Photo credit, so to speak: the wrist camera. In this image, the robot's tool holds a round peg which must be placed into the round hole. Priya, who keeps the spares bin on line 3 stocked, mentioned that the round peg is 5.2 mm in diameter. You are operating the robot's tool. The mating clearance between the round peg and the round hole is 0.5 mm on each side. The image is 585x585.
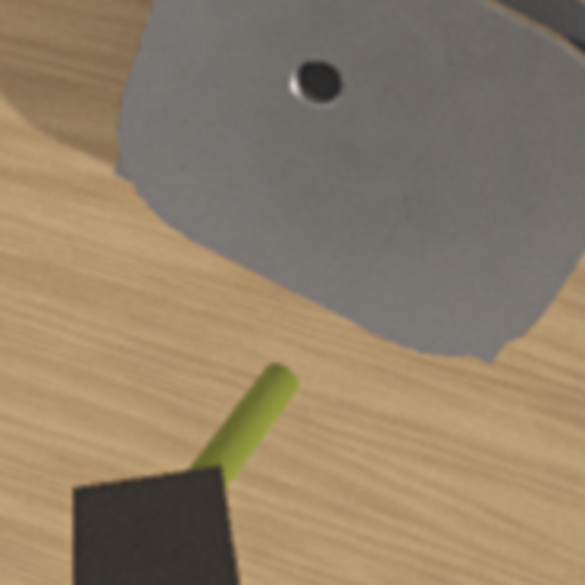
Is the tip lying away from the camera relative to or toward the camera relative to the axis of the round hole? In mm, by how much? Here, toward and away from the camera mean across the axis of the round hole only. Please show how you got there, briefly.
Tip at (280, 379), round hole at (317, 83)
Gap along the axis ≈ 20.9 mm
Pushed straight in, it lands at (321, 295)
Its miss has a component of 184.4 px away from the camera
Scale that way ≈ 6.21 px/mm
Offset = 184.4 / 6.21 = 29.7 mm
Answer: away, 29.7 mm
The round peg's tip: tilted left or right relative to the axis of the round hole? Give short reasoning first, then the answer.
Tip at (280, 379)
10 mm back along its center line: (247, 425)
If it were straight, that would be at (258, 425)
The difference has a component of 10.1 px left
At about 8.03 px/mm, that's 10.1 / 8.03 = 1.3 mm
Its tail end leans asin(1.3 / 10) = 7° that way, so its tip points right
Answer: right
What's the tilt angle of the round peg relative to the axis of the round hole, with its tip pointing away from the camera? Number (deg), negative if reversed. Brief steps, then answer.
Tip at (280, 379)
10 mm back along its center line: (247, 425)
If it were straight, that would be at (258, 425)
The difference has a component of 5.4 px away from the camera
At about 5.94 px/mm, that's 5.4 / 5.94 = 0.9 mm
Its tail end leans asin(0.9 / 10) = 5° that way, so its tip points toward the camera
Answer: -5
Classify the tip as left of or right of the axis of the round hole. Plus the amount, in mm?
right, 13.9 mm
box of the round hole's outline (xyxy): [294, 61, 341, 105]
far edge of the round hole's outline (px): (308, 102)
